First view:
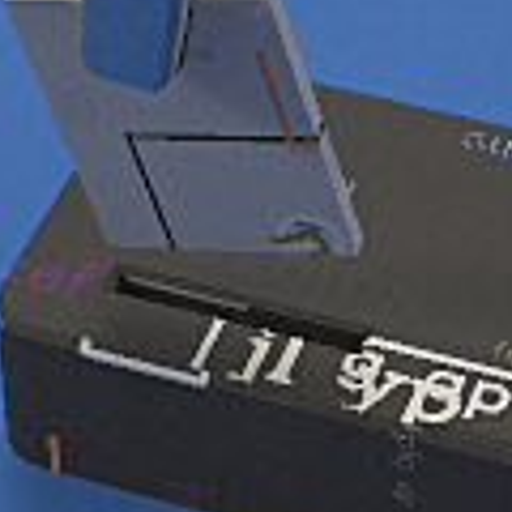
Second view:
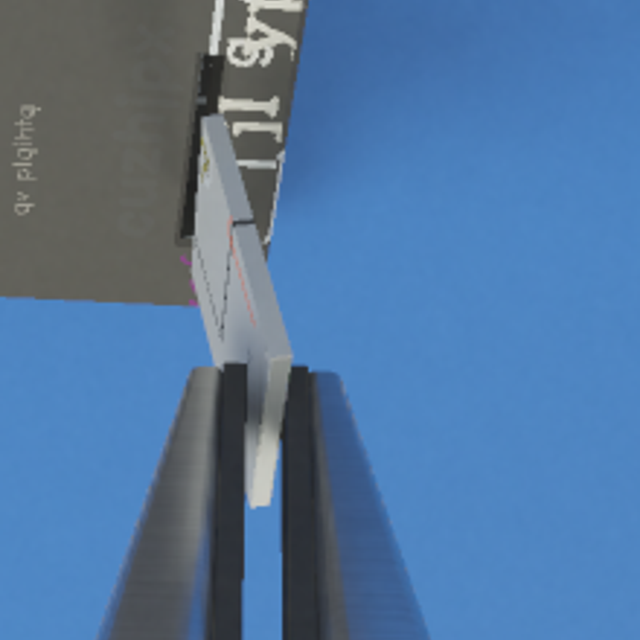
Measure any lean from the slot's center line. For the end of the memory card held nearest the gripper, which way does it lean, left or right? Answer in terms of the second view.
right
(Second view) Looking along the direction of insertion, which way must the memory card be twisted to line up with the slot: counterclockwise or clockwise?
clockwise
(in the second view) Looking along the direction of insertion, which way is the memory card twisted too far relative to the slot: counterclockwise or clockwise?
counterclockwise
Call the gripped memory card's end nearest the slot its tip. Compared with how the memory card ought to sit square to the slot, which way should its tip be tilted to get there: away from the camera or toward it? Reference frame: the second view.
Away from the camera
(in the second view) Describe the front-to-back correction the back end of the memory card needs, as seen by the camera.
Leaning toward the camera
